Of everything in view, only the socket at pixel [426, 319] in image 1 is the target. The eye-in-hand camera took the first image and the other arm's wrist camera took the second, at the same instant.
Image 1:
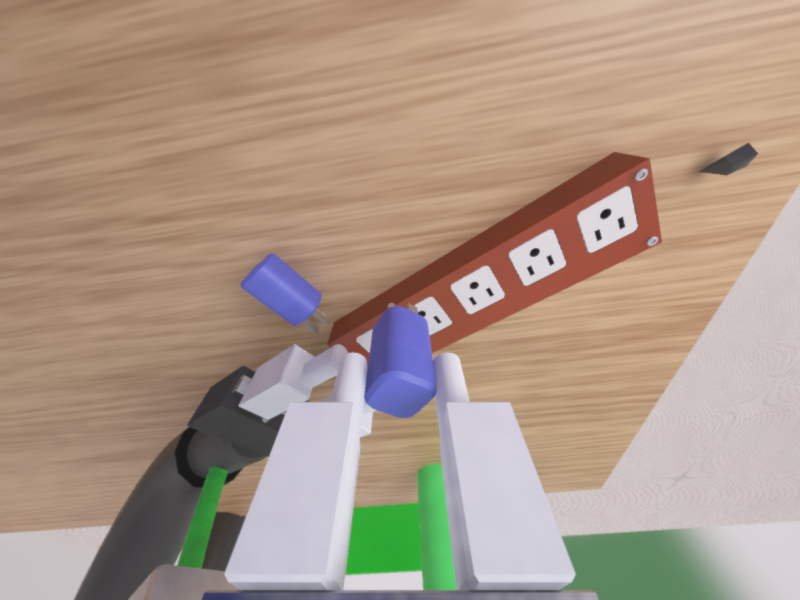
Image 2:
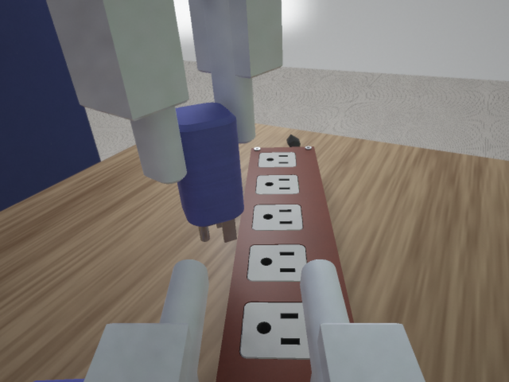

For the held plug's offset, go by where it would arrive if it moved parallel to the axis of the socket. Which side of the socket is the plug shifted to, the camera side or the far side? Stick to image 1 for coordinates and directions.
The camera side, 25.0 mm.
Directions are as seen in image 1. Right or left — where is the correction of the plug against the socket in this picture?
Right
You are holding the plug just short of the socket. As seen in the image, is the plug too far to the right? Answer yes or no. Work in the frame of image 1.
No
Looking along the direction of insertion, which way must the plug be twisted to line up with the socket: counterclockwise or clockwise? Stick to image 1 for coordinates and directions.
clockwise
